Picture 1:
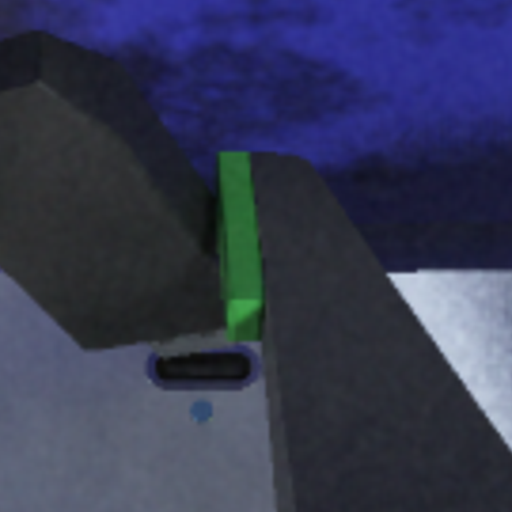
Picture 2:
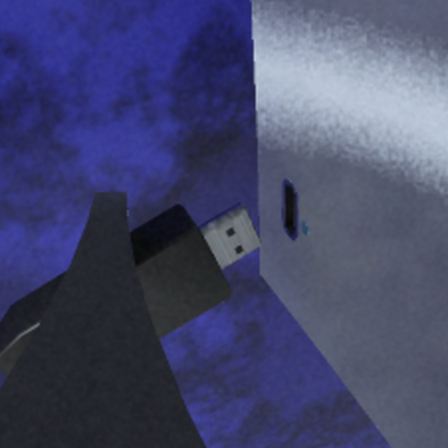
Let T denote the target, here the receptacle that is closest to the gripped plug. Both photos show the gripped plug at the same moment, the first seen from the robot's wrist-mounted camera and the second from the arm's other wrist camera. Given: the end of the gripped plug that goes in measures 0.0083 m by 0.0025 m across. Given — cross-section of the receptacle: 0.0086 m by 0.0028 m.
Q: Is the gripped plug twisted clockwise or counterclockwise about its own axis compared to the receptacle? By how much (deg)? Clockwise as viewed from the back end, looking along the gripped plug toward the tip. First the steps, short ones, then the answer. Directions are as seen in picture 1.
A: Across its tip, its midline runs from [155, 347] to [246, 331]
Matched to the receptacle, that would run from [155, 345] to [246, 333]
So it's rolled about 3° counterclockwise
=> Counterclockwise, 3°
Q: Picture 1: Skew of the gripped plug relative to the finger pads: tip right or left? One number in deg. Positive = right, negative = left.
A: 24
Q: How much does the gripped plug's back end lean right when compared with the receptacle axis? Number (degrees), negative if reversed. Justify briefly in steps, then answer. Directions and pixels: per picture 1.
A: Tip at [200, 339]
30 mm back along its center line: [43, 155]
If it were straight, that would be at [173, 161]
The difference has a component of 129.6 px left
At about 15.0 px/mm, that's 129.6 / 15.0 = 8.6 mm
Its back end leans asin(8.6 / 30) = 17° that way, so its tip points right
=> -17
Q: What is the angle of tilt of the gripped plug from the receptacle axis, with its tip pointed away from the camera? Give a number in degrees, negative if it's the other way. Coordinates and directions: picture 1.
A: -6
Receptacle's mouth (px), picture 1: [203, 367]
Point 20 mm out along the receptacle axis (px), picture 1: [188, 268]
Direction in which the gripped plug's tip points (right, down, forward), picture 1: [0.40, 0.47, 0.78]
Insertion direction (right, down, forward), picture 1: [0.11, 0.45, 0.88]
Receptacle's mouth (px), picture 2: [290, 210]
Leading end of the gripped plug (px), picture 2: [251, 223]
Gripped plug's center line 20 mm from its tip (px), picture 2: [127, 297]
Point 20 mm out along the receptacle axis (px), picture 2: [160, 258]
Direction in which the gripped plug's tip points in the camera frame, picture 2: [0.85, -0.51, -0.10]
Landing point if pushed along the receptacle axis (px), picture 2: [290, 209]
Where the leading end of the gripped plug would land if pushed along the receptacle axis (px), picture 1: [204, 367]
